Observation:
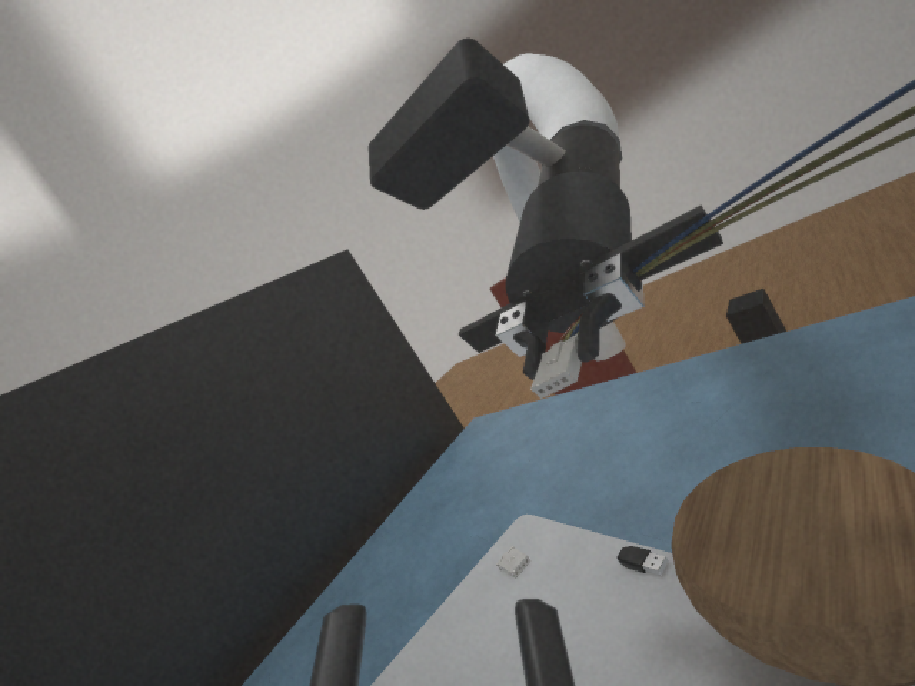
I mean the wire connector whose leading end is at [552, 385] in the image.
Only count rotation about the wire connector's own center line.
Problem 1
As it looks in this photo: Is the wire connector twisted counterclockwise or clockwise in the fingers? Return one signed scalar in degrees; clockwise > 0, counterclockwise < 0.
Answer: -8
